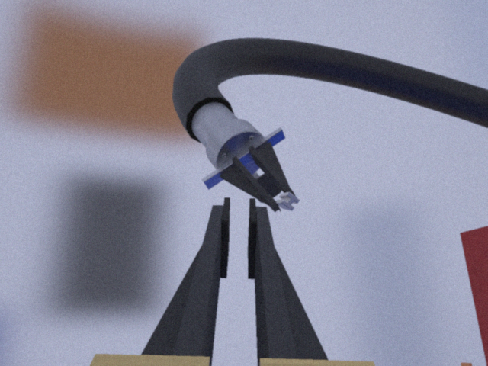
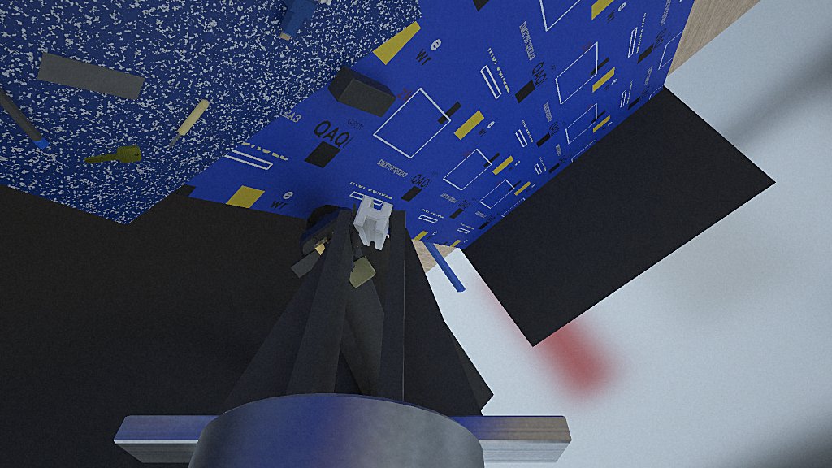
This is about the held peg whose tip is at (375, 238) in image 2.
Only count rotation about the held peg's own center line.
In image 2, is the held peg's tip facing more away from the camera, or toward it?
away
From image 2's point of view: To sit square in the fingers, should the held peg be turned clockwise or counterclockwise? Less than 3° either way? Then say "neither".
counterclockwise
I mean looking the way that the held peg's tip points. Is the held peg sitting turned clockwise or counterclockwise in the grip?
clockwise
